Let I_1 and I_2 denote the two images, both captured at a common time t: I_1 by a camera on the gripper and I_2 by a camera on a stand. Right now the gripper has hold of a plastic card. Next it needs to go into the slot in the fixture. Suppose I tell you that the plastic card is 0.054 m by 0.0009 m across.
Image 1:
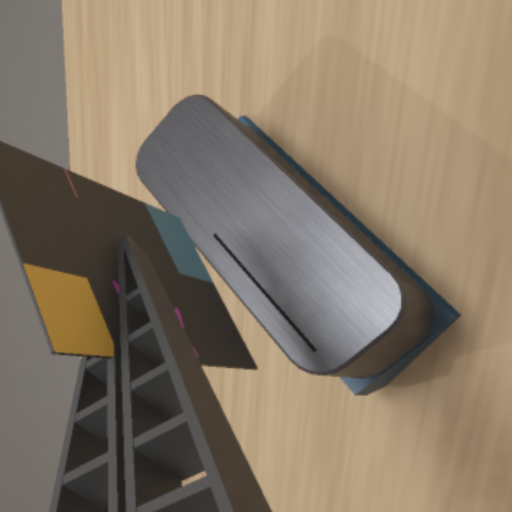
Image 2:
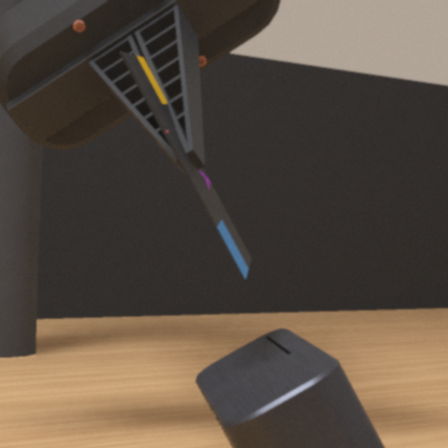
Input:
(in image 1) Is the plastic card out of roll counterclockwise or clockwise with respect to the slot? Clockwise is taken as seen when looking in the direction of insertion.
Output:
clockwise
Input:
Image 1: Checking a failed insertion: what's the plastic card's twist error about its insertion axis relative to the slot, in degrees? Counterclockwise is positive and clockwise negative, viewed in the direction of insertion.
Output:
-11°
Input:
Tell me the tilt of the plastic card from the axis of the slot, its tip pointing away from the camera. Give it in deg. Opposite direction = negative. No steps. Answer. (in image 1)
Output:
0
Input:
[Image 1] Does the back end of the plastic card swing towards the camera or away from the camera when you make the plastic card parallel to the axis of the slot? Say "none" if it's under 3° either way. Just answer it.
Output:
none
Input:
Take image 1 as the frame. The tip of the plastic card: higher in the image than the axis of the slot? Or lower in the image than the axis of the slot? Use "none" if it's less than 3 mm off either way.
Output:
lower
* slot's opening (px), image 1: (261, 288)
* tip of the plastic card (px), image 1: (215, 288)
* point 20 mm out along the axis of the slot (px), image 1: (234, 280)
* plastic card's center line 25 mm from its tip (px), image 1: (172, 276)
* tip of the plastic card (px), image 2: (247, 269)
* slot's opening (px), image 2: (277, 344)
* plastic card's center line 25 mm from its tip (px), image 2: (215, 208)
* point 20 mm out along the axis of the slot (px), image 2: (251, 297)
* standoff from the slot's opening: 29 mm
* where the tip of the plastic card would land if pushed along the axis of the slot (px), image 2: (285, 339)
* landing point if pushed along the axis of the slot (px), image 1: (256, 300)
